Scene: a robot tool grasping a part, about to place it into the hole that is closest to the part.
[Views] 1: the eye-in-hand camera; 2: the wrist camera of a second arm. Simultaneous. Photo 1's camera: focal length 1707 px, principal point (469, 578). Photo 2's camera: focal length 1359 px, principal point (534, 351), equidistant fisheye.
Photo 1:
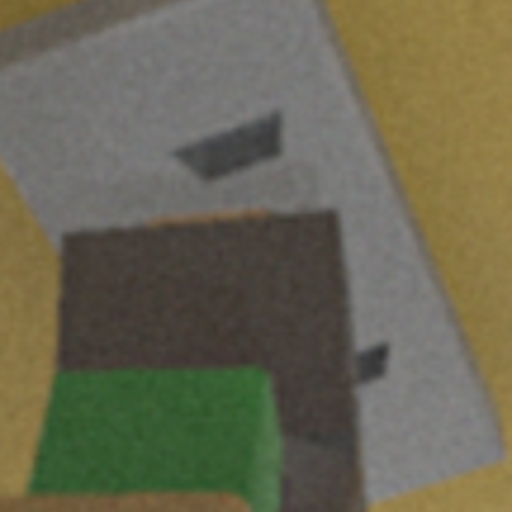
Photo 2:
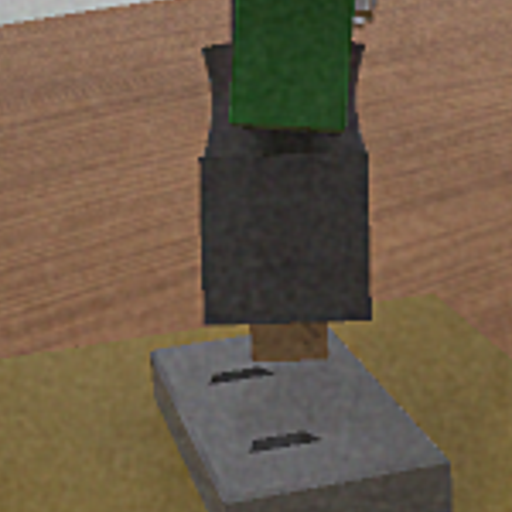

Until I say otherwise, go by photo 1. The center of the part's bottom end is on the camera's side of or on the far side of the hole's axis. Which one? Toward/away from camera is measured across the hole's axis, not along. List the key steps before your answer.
Photo 1: tip at (213, 227), hole at (234, 150)
Photo 2: tip at (290, 359), hole at (282, 441)
Let g be the gap along the axis, d the offset away from photo 1's camera, and s the offset to the right in photo 1
s ≈ -1.8 mm
In photo 1 it looks 6.5 mm out along the axis: 0.48 g + 0.88 d + 0.01 s = 6.5
In photo 2 it looks 11.2 mm out along the axis: 0.91 g + 0.41 d + 0.09 s = 11.2
Solving: g = 12.1 mm, d = 0.8 mm
Answer: Far side
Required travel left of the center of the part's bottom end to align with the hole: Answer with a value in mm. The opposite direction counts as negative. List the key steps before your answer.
Tip at (213, 227), hole at (234, 150)
Gap along the axis ≈ 12.1 mm
Pushed straight in, it lands at (214, 157)
Its miss has a component of 20.2 px left
Scale that way ≈ 11.05 px/mm
Offset = 20.2 / 11.05 = 1.8 mm
Answer: -1.8
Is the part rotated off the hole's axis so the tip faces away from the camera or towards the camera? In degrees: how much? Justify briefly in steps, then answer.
If it were straight, the part would be seen about 31° from end-on
It's seen about 47° from end-on
Its back end leans 47 - 31 = 16° away from the camera, so its tip points towards the camera
Answer: 16 degrees towards
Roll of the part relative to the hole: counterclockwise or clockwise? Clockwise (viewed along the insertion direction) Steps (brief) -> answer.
Across its tip, its midline runs from (156, 232) to (269, 222)
Matched to the hole, that would run from (161, 242) to (265, 212)
So it's rolled about 16° clockwise
Answer: Clockwise
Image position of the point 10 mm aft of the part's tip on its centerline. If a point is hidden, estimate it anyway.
(214, 316)
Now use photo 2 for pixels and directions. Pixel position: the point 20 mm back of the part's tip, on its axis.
(286, 215)
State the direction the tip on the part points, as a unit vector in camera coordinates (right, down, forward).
[0.02, 0.99, 0.10]
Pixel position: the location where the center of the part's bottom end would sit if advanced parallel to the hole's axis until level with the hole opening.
(296, 439)
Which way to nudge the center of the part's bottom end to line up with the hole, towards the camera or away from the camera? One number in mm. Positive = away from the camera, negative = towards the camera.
-0.4
